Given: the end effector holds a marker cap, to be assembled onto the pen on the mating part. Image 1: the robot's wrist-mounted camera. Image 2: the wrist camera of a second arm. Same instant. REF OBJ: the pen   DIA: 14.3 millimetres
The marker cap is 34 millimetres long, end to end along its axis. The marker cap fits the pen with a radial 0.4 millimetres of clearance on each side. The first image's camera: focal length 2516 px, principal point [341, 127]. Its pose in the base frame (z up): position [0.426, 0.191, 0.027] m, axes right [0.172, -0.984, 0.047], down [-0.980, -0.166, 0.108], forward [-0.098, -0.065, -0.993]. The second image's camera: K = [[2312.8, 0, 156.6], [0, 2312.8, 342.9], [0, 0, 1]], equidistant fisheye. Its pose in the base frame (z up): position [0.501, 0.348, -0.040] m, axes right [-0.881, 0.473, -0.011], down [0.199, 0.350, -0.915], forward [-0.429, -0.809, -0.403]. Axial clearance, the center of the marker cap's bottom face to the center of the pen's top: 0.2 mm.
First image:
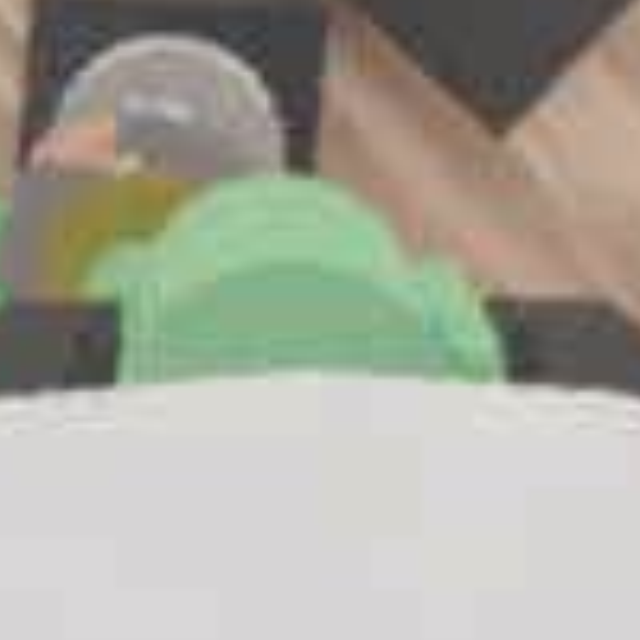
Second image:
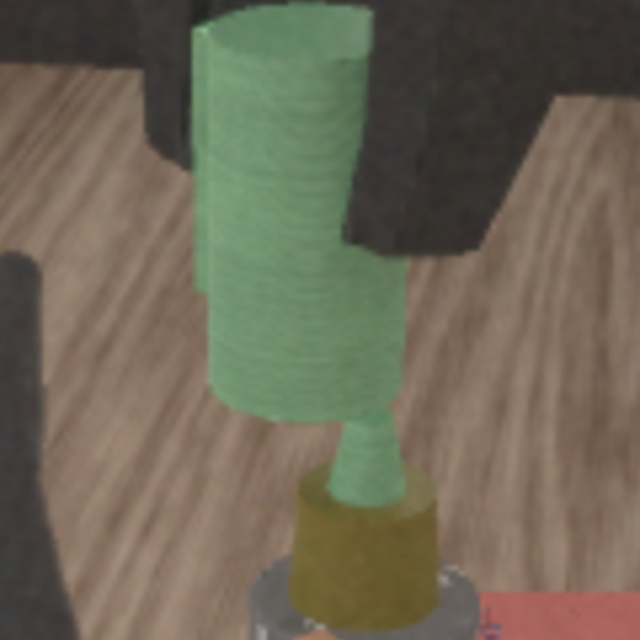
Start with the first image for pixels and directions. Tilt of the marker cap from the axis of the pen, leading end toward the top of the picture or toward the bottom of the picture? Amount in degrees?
0°
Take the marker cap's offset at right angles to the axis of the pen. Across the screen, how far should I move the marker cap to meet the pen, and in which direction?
8.7 mm to the left
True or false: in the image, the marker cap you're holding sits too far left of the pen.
False
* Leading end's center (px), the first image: [274, 315]
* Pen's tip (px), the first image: [136, 316]
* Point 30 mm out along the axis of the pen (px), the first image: [116, 424]
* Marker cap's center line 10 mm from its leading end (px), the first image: [278, 345]
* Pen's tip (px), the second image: [369, 415]
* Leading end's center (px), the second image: [305, 383]
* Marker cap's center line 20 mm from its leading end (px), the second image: [308, 179]
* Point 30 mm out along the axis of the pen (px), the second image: [378, 96]
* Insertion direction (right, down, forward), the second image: [0.01, 0.92, 0.40]
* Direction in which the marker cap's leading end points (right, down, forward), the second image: [0.01, 0.92, 0.40]
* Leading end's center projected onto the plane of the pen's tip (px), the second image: [305, 384]
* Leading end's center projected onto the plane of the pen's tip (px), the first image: [274, 314]
